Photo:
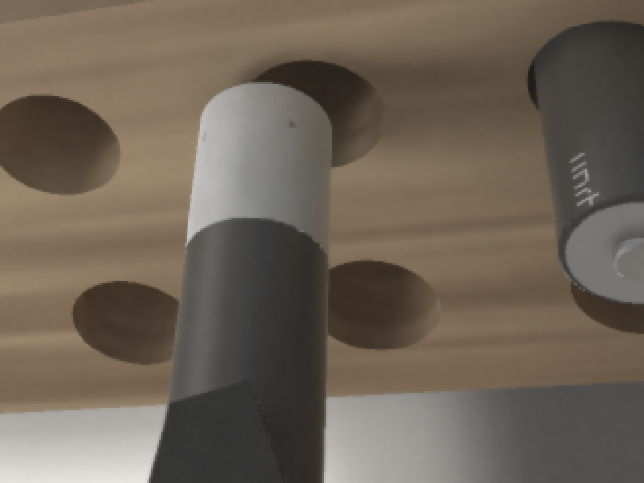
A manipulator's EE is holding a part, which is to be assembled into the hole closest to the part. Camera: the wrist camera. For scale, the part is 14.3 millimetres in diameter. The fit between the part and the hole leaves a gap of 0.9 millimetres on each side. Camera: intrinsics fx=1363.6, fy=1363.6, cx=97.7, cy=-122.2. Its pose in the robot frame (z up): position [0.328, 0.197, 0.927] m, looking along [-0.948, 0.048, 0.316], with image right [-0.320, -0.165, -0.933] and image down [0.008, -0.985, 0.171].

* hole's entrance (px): [312, 115]
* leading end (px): [265, 126]
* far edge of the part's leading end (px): [262, 168]
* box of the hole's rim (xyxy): [241, 60, 386, 168]
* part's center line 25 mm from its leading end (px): [251, 322]
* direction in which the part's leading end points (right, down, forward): [0.15, -0.61, 0.78]
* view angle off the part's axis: 47.9°
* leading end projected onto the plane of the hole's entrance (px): [268, 106]
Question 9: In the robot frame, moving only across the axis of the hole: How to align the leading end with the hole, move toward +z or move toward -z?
-z
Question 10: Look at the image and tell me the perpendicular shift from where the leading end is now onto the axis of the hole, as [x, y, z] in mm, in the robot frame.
[-1.2, -1.8, -4.5]
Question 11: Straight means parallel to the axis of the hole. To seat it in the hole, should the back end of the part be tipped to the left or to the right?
left
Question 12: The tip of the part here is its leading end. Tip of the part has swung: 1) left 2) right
1
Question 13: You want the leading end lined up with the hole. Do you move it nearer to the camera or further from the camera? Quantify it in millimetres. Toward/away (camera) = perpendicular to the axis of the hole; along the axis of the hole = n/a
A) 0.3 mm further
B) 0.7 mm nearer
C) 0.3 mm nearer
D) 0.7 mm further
D
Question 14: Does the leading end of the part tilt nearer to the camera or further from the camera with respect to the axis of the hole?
nearer
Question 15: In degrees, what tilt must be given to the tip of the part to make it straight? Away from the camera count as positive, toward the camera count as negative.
+5.0°
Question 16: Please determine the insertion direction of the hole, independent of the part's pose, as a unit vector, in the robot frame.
[-0.84, 0.54, 0.00]
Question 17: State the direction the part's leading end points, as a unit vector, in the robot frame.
[-0.79, 0.61, 0.00]
